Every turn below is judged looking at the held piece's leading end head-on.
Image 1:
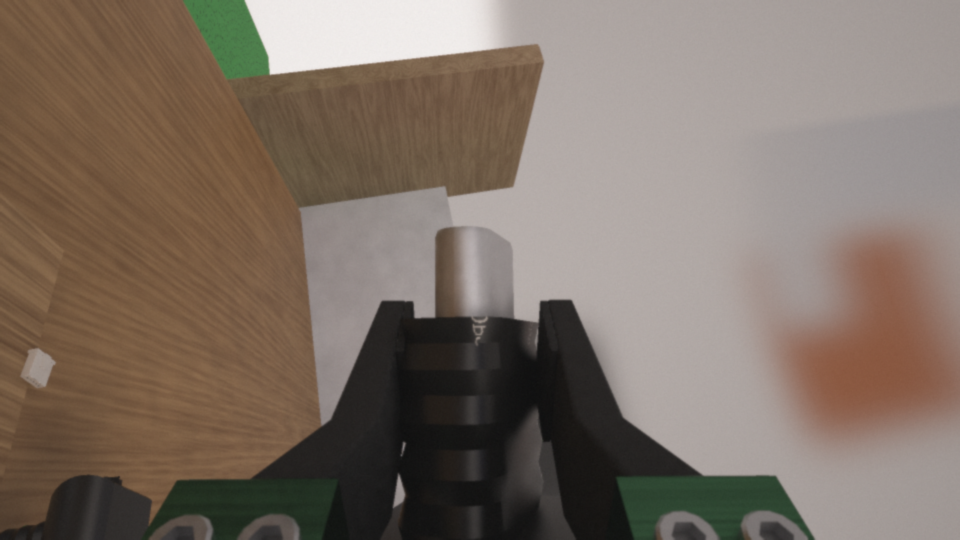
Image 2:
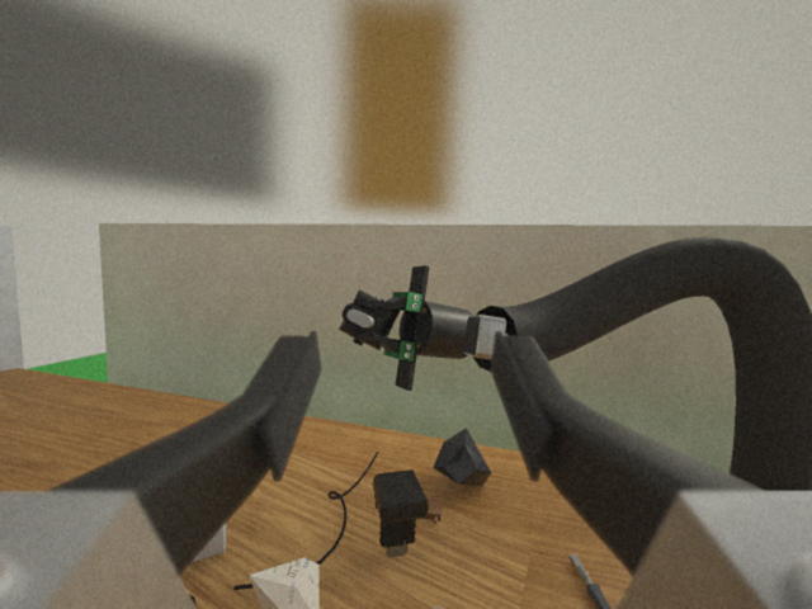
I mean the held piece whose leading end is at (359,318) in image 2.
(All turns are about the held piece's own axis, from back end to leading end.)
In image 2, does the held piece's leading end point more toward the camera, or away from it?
Toward

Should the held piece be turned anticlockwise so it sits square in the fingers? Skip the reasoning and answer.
Yes
